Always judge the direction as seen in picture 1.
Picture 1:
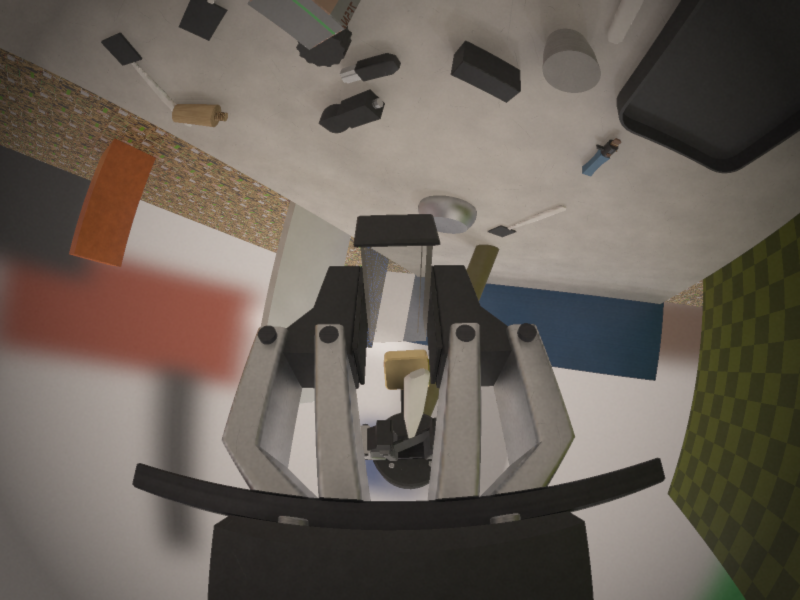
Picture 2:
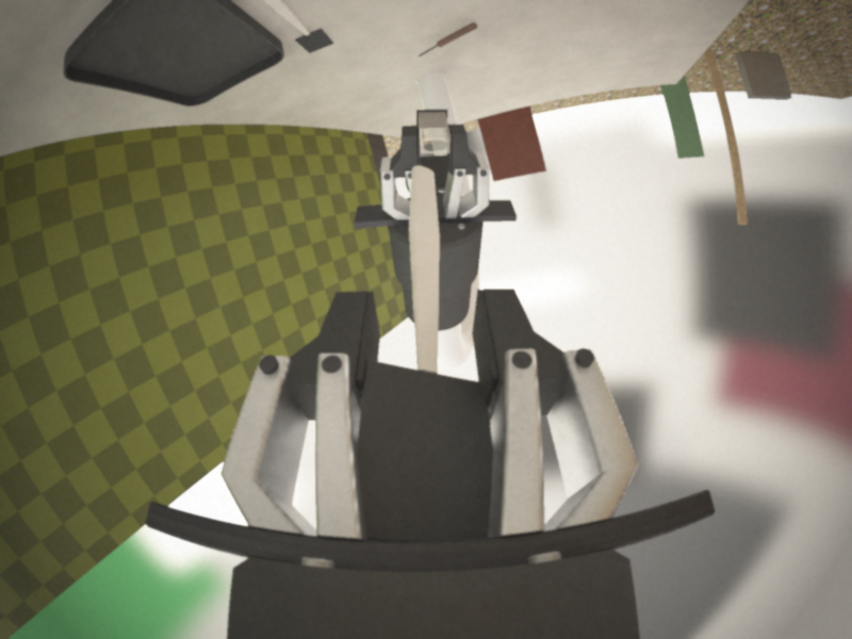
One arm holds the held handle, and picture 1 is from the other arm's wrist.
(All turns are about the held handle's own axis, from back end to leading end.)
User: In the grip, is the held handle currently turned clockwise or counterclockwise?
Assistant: counterclockwise
